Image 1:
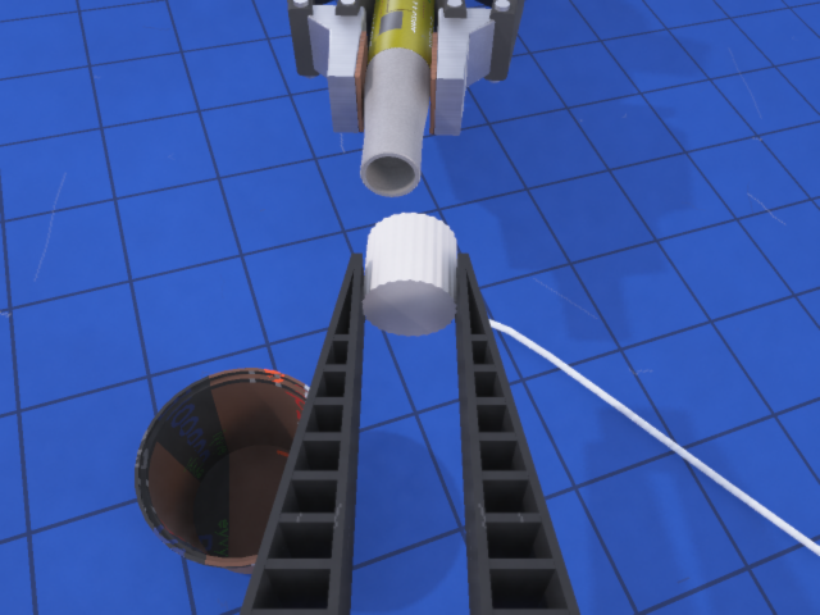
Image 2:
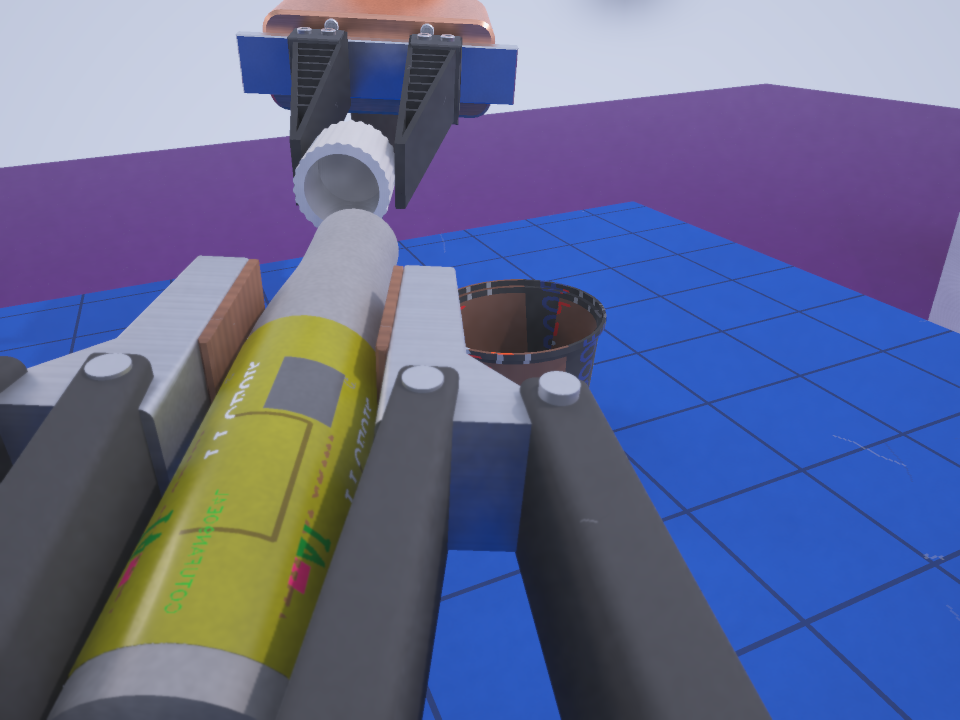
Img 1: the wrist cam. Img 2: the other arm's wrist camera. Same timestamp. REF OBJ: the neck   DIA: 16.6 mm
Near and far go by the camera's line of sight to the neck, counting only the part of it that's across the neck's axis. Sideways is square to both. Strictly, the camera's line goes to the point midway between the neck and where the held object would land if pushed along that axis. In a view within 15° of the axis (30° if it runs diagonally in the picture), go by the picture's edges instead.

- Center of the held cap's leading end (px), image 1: (412, 243)
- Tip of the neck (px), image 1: (390, 175)
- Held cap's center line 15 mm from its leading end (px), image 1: (409, 291)
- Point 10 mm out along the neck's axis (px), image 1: (388, 201)
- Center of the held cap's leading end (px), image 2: (341, 191)
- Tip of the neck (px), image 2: (356, 248)
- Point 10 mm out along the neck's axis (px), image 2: (363, 228)
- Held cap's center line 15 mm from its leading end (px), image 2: (351, 171)
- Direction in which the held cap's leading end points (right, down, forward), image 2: [0.01, 0.53, -0.85]
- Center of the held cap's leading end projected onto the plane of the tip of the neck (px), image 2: (320, 237)
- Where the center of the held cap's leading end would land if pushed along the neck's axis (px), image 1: (416, 171)
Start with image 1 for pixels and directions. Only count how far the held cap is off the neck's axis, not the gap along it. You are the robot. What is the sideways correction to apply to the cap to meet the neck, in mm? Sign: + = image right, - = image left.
-7 mm
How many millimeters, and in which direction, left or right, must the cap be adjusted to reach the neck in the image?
7 mm, left
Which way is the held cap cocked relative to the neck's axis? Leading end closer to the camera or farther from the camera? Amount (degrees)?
0.6 degrees closer
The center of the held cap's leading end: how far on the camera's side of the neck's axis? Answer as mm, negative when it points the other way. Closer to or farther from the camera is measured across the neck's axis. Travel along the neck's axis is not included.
2
